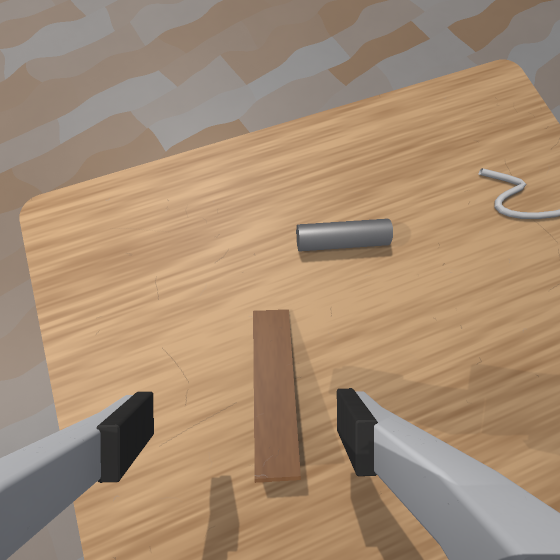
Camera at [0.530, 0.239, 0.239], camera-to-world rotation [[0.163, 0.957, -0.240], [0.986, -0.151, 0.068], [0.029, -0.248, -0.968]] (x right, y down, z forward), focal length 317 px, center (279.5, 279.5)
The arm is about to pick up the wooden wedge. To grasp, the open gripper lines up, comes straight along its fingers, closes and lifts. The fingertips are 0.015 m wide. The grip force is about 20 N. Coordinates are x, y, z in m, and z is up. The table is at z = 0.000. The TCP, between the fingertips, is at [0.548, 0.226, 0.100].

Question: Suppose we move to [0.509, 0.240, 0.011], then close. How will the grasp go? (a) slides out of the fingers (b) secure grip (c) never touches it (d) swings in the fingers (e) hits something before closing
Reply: a
